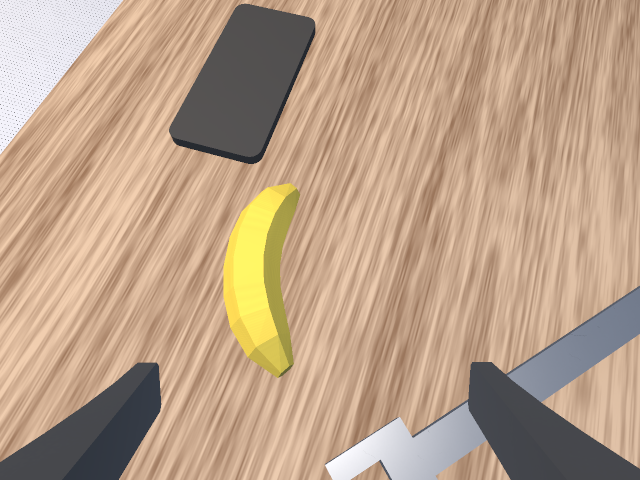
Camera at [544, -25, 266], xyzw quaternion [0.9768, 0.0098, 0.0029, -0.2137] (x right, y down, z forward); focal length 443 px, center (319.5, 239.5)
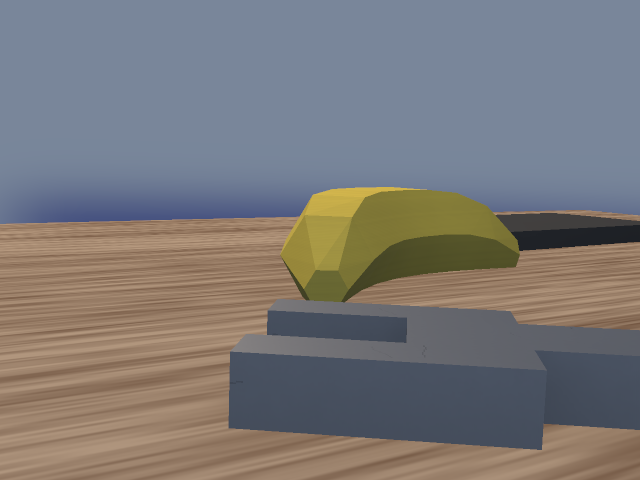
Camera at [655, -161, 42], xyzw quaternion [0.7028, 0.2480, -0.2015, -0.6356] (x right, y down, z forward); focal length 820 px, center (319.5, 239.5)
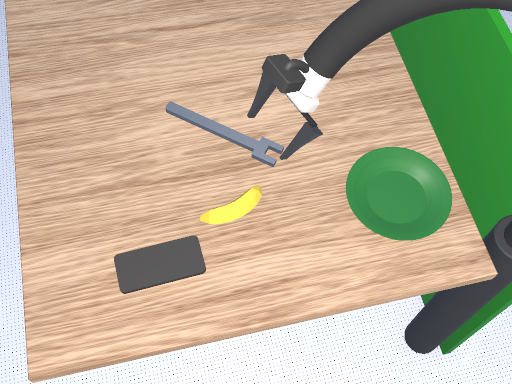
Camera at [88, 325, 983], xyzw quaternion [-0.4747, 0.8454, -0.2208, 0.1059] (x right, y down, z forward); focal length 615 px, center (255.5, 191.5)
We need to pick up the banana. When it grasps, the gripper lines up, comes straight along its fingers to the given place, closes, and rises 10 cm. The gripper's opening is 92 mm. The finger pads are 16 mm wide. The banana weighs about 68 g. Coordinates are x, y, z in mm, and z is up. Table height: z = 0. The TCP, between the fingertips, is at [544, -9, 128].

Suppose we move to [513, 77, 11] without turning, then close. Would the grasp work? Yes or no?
Yes
